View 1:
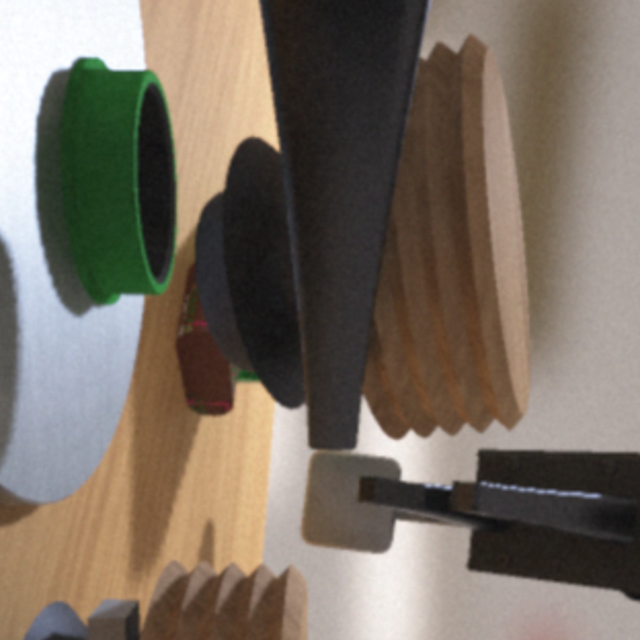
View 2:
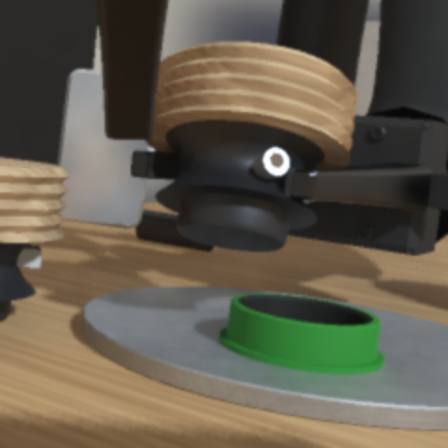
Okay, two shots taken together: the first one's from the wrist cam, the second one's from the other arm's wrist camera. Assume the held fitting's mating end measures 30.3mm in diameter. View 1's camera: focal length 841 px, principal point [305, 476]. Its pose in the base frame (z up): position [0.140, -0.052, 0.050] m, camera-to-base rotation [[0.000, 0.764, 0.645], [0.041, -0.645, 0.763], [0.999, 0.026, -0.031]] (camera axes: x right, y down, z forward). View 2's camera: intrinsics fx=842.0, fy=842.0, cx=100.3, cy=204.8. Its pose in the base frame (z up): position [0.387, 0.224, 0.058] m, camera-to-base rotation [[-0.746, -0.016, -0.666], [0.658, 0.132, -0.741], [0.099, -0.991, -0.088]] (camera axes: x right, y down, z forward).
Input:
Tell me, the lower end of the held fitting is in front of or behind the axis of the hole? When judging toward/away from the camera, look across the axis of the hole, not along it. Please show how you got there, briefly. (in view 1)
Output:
View 1: tip at [233, 284], hole at [158, 187]
View 2: tip at [230, 238], hole at [304, 309]
Let g be the gap along the axis, d the offset away from view 1's camera, and s the offset downward in view 1
s ≈ 16.3 mm
In view 1 it looks 12.0 mm out along the axis: 0.98 g + 0.2 d - 0.01 s = 12.0
In view 2 it looks -21.9 mm across the axis (right is positive): 0.53 d - 0.85 s = -21.9
Solving: g = 15.5 mm, d = -15.2 mm
Answer: In front
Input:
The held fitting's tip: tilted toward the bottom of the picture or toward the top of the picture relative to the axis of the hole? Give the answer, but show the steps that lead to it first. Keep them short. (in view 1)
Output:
Tip at [233, 284]
30 mm back along its center line: [406, 256]
If it were straight, that would be at [410, 287]
The difference has a component of 32.9 px toward the top of the picture
At about 6.28 px/mm, that's 32.9 / 6.28 = 5.2 mm
Its tail end leans asin(5.2 / 30) = 10° that way, so its tip points toward the bottom of the picture
Answer: Down
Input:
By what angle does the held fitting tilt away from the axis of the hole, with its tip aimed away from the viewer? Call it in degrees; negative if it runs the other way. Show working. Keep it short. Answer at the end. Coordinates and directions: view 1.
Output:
If it were straight, the held fitting would be seen about 83° from end-on
It's seen about 67° from end-on
Its tail end leans 83 - 67 = 16° toward the viewer, so its tip points away from the viewer
Answer: 16
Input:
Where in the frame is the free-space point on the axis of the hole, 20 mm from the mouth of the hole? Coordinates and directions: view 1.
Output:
[267, 188]
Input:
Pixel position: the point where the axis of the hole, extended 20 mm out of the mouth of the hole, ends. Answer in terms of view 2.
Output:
[313, 234]
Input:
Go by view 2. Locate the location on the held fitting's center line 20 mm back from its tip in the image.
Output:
[240, 169]
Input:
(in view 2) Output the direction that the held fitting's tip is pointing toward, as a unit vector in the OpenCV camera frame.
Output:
[-0.18, 0.96, -0.23]
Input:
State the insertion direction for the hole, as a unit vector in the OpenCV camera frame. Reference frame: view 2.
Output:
[-0.10, 0.99, 0.09]
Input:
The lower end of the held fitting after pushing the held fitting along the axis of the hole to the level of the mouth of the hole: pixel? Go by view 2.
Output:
[223, 294]
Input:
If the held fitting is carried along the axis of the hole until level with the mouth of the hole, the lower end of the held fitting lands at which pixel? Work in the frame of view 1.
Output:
[143, 282]
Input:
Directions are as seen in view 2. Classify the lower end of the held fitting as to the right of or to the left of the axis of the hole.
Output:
Left
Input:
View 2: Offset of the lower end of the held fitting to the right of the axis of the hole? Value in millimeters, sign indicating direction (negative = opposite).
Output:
-21.7
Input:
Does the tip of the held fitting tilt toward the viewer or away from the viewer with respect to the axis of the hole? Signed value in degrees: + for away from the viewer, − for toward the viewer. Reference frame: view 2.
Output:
-19
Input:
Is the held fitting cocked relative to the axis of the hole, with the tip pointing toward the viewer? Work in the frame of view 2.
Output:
Yes
